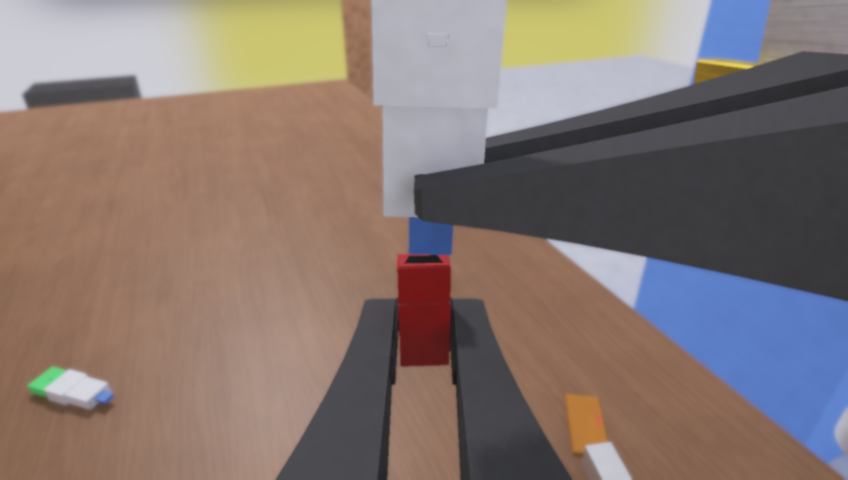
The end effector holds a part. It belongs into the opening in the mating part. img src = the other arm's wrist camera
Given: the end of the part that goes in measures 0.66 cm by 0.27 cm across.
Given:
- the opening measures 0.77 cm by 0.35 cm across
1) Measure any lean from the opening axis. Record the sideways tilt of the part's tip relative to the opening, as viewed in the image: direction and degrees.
Left, 2°
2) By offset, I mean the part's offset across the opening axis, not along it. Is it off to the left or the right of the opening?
right
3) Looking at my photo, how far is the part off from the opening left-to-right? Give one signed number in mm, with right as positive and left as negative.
+1.2 mm
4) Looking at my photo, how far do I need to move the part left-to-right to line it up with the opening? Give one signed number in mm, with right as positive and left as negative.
-1.2 mm
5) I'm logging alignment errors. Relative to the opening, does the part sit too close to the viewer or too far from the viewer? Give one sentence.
It sits too close to the viewer.
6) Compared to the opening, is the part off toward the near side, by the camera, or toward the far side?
Toward the near side, 18.2 mm.
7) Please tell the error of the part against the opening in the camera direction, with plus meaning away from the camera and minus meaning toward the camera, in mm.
-18.2 mm
